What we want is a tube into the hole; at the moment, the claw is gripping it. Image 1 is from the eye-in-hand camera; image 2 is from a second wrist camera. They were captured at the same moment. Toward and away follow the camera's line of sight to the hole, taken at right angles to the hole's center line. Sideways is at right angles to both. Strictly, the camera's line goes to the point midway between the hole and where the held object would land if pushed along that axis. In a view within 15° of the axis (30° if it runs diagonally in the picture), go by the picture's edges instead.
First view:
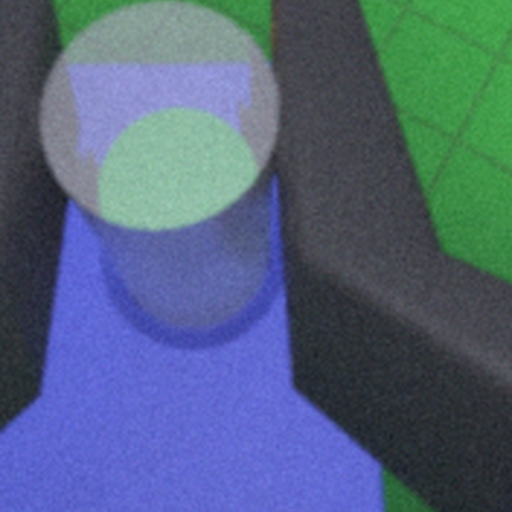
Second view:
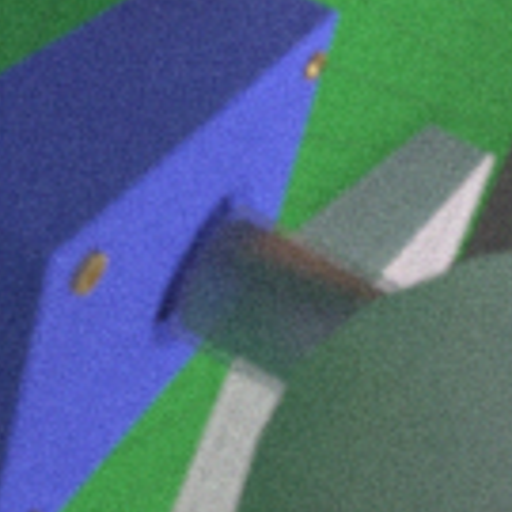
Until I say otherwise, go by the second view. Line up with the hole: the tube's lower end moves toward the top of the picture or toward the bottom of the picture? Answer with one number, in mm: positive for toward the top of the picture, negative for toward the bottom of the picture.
0

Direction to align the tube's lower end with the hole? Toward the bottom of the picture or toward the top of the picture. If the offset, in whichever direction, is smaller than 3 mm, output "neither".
neither

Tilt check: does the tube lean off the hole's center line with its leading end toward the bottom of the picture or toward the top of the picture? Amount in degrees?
0°
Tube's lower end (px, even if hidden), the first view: x=194, y=248
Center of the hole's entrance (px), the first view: x=193, y=246
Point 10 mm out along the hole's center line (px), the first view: x=188, y=223
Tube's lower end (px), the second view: x=204, y=266
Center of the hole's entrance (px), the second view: x=205, y=264
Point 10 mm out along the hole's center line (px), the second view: x=275, y=302
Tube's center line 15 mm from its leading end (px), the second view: x=311, y=323
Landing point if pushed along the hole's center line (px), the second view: x=203, y=265
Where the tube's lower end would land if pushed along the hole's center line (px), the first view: x=194, y=248

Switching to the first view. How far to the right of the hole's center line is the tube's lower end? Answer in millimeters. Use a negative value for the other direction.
0

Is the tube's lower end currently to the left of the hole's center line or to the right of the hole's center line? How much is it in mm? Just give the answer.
0 mm
